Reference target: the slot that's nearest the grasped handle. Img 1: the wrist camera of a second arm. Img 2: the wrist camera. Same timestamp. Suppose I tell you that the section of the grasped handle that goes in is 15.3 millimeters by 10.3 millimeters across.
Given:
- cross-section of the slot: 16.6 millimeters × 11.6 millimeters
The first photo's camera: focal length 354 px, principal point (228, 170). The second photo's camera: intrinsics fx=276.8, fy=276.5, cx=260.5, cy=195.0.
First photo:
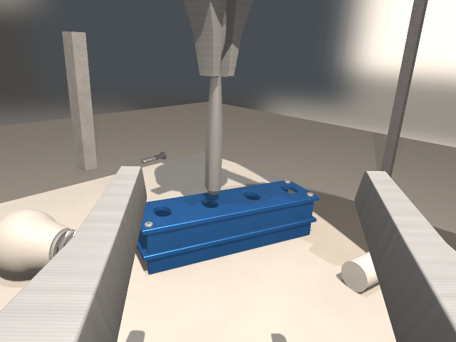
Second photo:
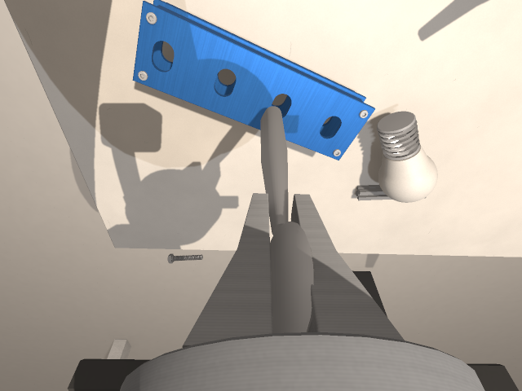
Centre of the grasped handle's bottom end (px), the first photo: (212, 192)
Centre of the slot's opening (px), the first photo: (209, 203)
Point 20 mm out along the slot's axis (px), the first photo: (210, 178)
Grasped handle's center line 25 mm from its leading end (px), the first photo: (213, 161)
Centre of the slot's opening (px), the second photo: (280, 106)
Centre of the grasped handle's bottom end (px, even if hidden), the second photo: (270, 115)
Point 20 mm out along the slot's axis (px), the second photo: (282, 120)
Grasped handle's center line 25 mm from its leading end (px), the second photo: (272, 134)
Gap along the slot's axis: 0.006 m
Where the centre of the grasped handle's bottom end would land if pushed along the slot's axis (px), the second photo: (270, 111)
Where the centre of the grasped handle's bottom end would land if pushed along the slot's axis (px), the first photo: (212, 199)
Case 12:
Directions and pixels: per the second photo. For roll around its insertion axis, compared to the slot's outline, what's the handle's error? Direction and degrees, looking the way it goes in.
Clockwise 5°
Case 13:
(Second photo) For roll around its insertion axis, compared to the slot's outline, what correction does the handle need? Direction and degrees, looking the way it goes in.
Counterclockwise 5°
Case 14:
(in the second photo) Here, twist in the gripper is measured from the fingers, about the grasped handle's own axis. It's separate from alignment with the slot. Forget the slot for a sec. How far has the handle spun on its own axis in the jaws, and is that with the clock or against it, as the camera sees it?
26 degrees with the clock
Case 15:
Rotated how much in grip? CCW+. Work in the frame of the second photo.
-26°
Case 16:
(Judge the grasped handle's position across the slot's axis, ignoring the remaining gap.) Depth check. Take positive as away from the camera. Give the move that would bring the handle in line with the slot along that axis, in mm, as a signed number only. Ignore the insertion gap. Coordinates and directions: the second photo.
-2
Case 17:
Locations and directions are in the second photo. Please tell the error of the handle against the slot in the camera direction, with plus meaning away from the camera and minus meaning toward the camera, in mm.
+2 mm
